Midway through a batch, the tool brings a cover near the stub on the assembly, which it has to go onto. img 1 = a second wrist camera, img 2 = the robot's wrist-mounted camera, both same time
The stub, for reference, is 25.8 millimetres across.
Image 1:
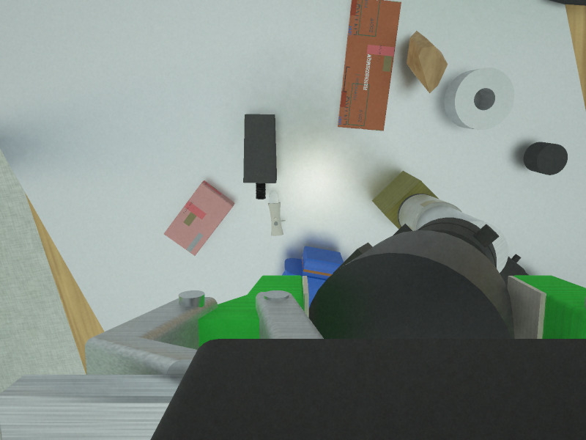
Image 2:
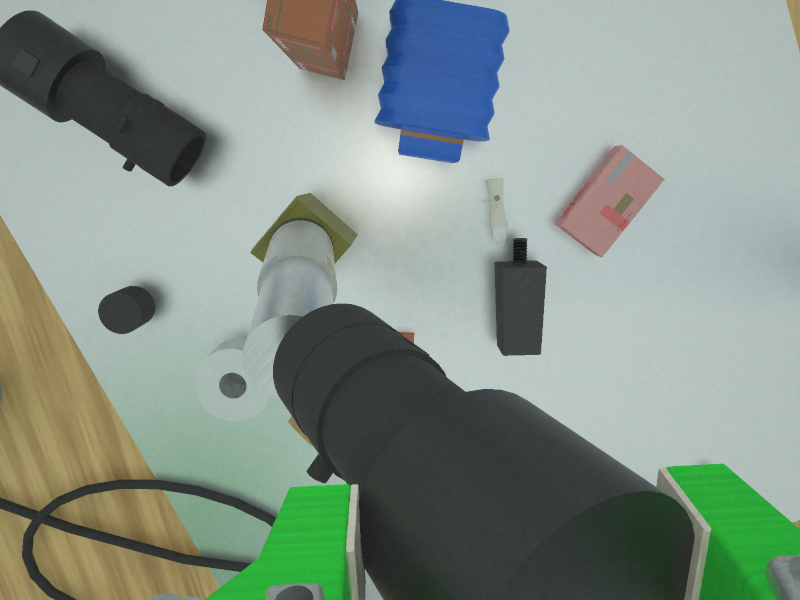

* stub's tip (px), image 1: [474, 252]
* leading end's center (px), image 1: [449, 259]
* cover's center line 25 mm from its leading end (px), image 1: [441, 274]
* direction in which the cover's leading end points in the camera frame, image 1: [0.43, -0.12, 0.89]
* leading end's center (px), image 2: [334, 363]
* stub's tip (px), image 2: [291, 358]
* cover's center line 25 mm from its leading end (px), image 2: [374, 404]
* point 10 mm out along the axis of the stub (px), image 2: [289, 375]
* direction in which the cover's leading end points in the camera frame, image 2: [-0.46, -0.29, 0.84]
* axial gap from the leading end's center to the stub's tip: 8 mm
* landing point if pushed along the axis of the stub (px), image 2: [333, 350]
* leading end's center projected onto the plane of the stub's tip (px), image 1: [444, 255]
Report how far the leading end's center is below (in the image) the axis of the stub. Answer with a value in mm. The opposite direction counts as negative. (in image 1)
1
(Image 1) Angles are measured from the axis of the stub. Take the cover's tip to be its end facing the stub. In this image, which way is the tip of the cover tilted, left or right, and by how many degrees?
Right, 19 degrees
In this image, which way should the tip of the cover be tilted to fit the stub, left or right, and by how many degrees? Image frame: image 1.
Left, 19 degrees
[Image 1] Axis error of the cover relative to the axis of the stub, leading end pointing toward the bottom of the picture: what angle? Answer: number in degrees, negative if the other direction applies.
0
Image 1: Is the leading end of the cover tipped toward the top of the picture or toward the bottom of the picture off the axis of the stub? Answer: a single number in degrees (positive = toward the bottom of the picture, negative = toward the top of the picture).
0
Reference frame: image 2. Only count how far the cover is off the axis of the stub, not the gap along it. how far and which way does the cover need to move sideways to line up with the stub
12 mm left
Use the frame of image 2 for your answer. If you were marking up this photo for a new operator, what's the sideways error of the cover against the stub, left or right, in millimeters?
Right, 12 mm
